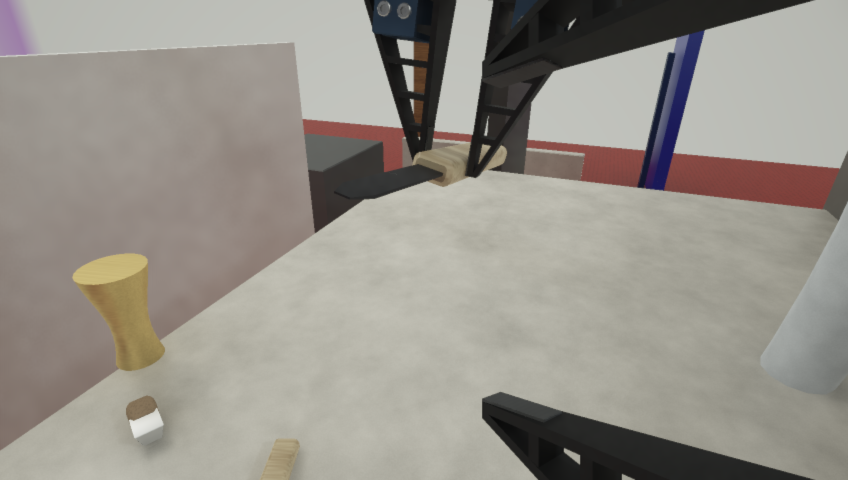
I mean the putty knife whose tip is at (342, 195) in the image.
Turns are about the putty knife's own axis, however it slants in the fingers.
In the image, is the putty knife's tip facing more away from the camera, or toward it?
Toward
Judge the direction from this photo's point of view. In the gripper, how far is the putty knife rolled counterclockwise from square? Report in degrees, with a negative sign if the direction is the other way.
-6
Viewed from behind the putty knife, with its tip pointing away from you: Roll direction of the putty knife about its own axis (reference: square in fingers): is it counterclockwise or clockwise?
Counterclockwise
